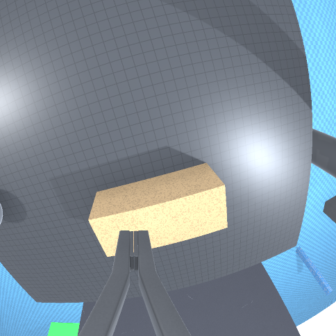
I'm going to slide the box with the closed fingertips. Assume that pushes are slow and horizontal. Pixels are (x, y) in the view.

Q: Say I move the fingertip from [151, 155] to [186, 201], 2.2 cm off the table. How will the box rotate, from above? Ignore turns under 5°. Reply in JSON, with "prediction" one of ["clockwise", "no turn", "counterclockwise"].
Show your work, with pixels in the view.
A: In the view, it goes mostly down.
The center of mass is at [159, 210]. Projected to the push's height, it's at [158, 205].
The push's line passes right of the center of mass.
Pushing down, right of the center of mass, turns it clockwise.
Answer: {"prediction": "clockwise"}
